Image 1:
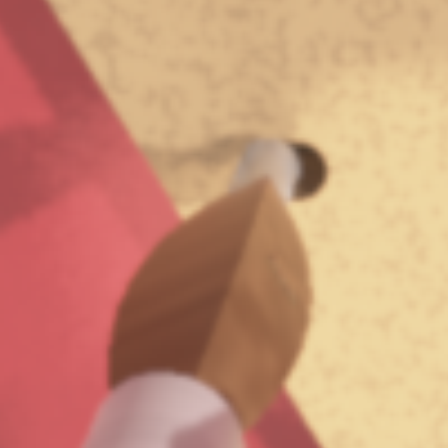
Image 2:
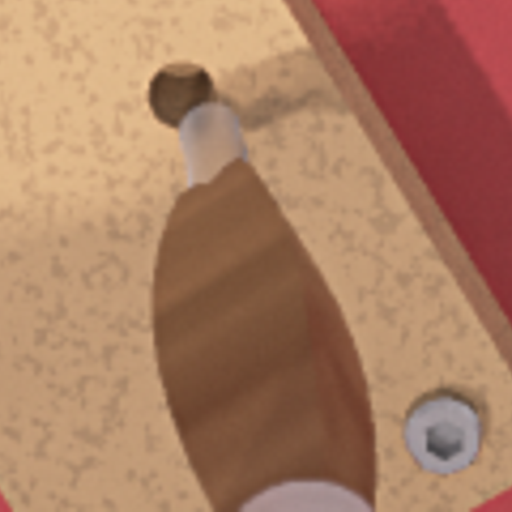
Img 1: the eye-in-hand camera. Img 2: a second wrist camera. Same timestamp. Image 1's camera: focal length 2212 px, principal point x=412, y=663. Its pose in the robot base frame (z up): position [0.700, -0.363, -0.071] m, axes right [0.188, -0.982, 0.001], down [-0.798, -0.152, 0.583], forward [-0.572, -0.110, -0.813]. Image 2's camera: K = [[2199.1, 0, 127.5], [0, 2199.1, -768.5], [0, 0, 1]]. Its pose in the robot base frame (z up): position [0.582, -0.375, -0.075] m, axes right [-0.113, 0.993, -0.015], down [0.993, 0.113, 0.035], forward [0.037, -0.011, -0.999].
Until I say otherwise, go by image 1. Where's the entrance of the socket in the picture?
x=296, y=170
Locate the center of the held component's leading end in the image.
x=269, y=165
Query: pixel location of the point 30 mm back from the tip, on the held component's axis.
x=197, y=363
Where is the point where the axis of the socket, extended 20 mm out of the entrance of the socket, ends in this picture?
x=281, y=306
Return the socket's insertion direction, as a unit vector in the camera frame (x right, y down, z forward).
[0.00, -0.58, 0.81]
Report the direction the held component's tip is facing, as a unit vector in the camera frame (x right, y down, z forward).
[0.08, -0.55, 0.83]
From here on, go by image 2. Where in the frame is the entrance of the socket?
x=182, y=95
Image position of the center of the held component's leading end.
x=210, y=132
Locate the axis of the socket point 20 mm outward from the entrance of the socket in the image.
x=186, y=256
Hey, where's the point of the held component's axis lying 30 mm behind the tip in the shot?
x=275, y=434
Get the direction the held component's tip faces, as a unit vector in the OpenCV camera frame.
[-0.07, -0.07, 1.00]
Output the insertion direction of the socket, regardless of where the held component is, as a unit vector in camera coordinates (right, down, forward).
[0.01, -0.04, 1.00]
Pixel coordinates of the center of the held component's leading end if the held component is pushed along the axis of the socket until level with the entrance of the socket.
x=209, y=115
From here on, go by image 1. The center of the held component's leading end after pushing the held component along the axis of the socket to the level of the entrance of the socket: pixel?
x=271, y=151
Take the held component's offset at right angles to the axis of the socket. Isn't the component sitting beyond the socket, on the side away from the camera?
No
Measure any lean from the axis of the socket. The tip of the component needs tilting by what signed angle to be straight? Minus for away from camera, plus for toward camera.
+2°
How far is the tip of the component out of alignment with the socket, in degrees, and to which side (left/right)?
5 degrees, right
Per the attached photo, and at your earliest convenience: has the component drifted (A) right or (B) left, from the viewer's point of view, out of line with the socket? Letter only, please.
B
